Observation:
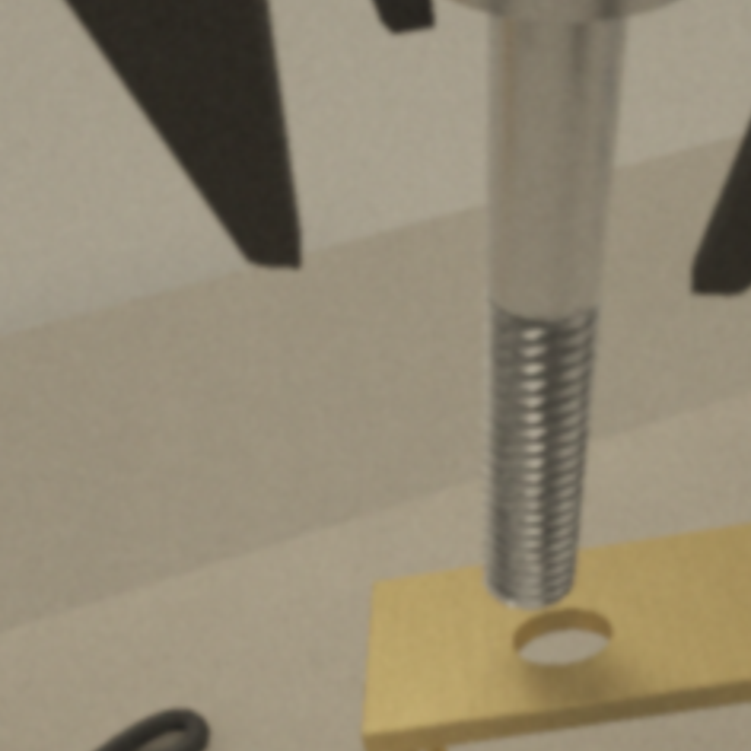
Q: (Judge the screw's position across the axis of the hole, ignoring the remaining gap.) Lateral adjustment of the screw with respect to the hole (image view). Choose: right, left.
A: Right
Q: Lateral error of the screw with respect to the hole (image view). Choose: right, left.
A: Left
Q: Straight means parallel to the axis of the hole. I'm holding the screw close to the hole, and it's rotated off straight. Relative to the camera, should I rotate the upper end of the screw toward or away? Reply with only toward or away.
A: away
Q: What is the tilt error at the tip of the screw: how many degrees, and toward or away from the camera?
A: 15° away from the camera
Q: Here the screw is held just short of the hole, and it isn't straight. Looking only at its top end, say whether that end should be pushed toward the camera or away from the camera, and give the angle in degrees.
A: Away from the camera, 15°
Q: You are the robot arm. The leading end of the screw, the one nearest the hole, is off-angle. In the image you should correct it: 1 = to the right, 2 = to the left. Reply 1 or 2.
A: 1
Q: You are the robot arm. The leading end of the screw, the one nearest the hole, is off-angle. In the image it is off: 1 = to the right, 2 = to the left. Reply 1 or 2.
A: 2
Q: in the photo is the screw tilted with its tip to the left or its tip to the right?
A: left
